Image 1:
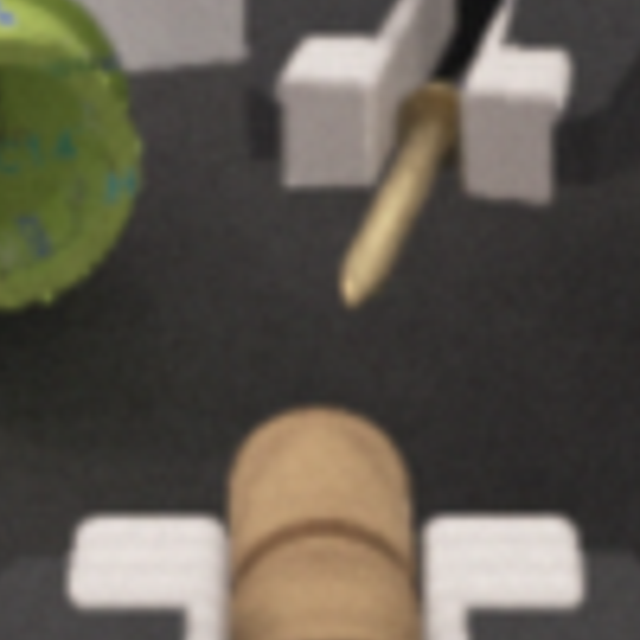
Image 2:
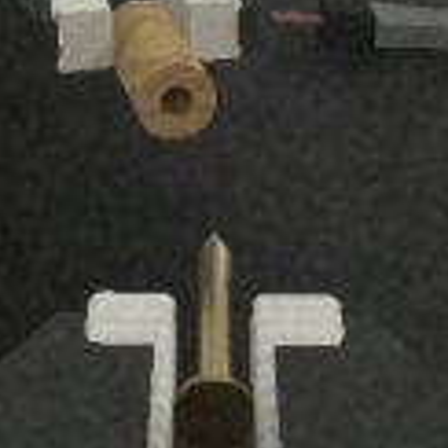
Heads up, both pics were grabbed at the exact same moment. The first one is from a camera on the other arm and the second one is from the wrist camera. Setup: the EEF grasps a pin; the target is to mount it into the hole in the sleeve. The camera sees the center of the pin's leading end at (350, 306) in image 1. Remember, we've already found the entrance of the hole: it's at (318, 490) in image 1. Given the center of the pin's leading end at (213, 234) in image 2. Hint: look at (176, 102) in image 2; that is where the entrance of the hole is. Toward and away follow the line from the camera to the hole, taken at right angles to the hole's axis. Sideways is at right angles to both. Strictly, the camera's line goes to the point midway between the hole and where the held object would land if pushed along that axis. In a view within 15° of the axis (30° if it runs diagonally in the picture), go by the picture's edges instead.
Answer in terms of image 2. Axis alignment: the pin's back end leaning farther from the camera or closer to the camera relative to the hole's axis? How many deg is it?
8 degrees closer
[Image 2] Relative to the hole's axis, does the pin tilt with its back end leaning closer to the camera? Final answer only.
yes
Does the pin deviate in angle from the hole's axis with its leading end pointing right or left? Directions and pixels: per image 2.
right
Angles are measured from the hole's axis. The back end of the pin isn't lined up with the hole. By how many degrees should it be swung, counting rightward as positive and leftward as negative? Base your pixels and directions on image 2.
+12°
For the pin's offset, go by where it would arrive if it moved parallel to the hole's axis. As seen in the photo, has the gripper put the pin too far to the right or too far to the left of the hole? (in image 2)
It has put it too far to the left.
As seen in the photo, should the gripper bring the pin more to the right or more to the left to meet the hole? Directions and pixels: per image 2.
It should bring it more to the right.
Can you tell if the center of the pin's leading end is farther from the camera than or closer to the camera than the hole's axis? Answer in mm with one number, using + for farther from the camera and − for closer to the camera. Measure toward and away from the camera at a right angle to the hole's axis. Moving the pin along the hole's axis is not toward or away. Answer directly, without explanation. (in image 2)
0.6
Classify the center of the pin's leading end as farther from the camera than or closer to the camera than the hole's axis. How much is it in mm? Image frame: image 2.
0.6 mm farther
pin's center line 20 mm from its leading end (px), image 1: (410, 180)
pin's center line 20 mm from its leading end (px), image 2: (213, 344)
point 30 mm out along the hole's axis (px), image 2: (246, 227)
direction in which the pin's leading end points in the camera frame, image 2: [0.06, -0.27, 0.96]
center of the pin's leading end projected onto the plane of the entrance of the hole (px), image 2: (154, 119)
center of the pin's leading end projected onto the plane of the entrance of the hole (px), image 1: (367, 521)
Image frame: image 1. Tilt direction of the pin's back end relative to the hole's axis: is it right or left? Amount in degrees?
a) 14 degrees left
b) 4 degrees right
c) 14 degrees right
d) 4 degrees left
c
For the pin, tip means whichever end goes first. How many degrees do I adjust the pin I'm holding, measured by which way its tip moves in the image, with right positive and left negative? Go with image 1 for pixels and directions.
14°
